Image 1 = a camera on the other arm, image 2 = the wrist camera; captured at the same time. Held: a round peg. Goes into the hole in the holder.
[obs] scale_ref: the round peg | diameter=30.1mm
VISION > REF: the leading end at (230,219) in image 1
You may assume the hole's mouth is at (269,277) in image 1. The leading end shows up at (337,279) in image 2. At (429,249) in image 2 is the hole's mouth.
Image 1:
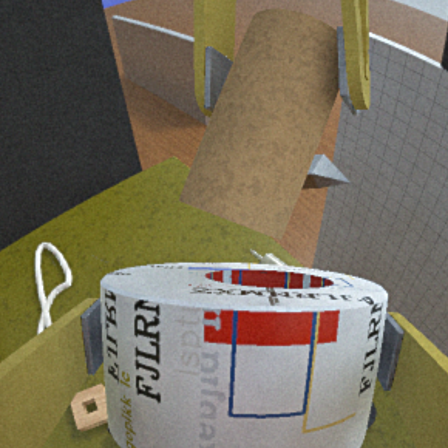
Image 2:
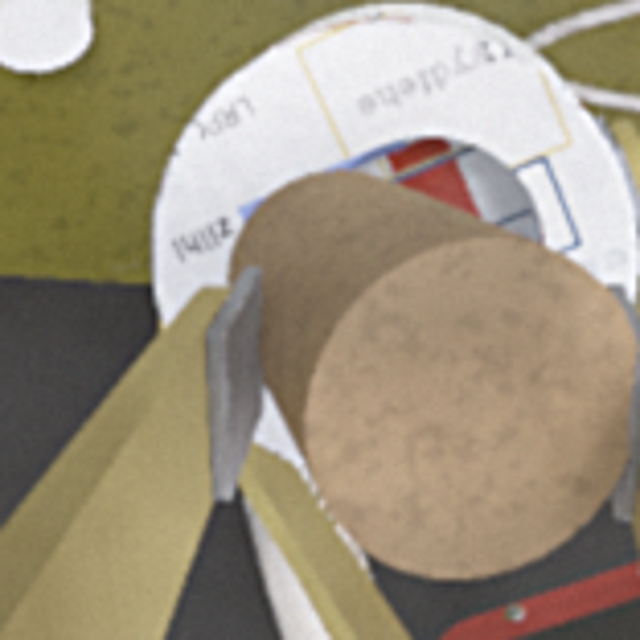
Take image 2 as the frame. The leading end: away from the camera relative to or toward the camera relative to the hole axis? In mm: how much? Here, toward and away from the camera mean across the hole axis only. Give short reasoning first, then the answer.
Image 2: leading end at (337,279), hole at (429,249)
Image 1: leading end at (230,219), hole at (269,277)
Let g be the gap along the axis, d the offset away from image 2's camera, and s the offset to the right in image 2
s ≈ -12.1 mm
In image 2 it looks 4.8 mm out along the axis: 0.3 g + 0.95 d + 0.13 s = 4.8
In image 1 it looks 15.4 mm out along the axis: 0.99 g - 0.11 d - 0.07 s = 15.4
Solving: g = 14.9 mm, d = 2.0 mm
Final answer: away, 2.0 mm
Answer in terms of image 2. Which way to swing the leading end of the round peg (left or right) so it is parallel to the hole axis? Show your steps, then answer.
Leading end at (337,279)
50 mm back along its center line: (453,388)
If it were straight, that would be at (281,457)
The difference has a component of 156.3 px right
At about 11.05 px/mm, that's 156.3 / 11.05 = 14.1 mm
Its tail end leans asin(14.1 / 50) = 16° that way, so its leading end points left
Final answer: right
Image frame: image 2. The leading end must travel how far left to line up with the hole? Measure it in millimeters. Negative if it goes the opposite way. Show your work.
Leading end at (337,279), hole at (429,249)
Gap along the axis ≈ 14.9 mm
Pushed straight in, it lands at (347,247)
Its miss has a component of 81.6 px left
Scale that way ≈ 6.73 px/mm
Offset = 81.6 / 6.73 = 12.1 mm
Final answer: -12.1
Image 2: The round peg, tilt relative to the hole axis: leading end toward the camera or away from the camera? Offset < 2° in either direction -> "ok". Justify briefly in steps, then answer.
Leading end at (337,279)
50 mm back along its center line: (453,388)
If it were straight, that would be at (281,457)
The difference has a component of 85.8 px toward the camera
At about 9.82 px/mm, that's 85.8 / 9.82 = 8.7 mm
Its tail end leans asin(8.7 / 50) = 10° that way, so its leading end points away from the camera
Final answer: away
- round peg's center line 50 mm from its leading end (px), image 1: (292,60)
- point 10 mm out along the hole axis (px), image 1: (271,239)
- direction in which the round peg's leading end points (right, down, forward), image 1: [-0.35, 0.90, 0.26]
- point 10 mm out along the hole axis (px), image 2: (428,270)
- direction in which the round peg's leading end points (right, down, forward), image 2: [-0.21, -0.22, 0.95]
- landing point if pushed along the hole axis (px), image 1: (228,273)
